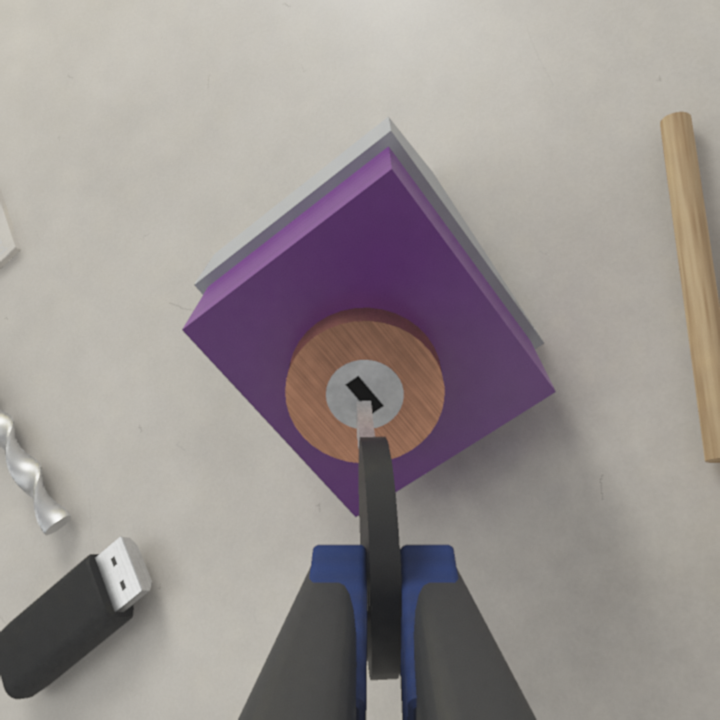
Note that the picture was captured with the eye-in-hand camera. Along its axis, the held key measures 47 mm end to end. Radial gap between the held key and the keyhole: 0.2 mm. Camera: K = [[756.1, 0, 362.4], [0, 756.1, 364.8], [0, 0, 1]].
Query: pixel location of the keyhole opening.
(364, 395)

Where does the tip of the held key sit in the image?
(362, 407)

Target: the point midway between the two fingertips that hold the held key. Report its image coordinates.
(383, 592)

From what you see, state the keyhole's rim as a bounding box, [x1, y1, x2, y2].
[345, 375, 384, 414]

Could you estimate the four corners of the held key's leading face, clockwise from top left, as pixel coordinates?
(355, 403), (369, 402), (369, 412), (355, 413)

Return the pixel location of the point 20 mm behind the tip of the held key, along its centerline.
(370, 487)

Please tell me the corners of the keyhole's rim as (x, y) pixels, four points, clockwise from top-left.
(345, 384), (358, 375), (384, 405), (371, 414)

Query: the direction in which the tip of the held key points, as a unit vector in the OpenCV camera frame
[-0.06, -0.50, 0.87]

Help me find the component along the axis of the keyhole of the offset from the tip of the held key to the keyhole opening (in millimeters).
0.3

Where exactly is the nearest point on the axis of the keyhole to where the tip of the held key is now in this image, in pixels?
(364, 396)

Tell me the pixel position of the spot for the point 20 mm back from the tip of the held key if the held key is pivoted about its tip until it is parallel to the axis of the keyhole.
(361, 476)

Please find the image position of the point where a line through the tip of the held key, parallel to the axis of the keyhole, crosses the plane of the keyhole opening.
(362, 406)

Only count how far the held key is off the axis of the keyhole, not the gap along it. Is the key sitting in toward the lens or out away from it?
out

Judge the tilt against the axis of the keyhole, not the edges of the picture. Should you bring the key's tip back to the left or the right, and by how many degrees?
The right, 4°

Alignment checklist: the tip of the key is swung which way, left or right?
left

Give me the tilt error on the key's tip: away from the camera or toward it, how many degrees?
Toward the camera, 5°

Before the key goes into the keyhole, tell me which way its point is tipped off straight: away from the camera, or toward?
Toward

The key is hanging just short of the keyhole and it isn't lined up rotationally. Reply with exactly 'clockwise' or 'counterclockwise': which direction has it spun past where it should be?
clockwise

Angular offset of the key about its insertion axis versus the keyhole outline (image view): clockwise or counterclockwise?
clockwise
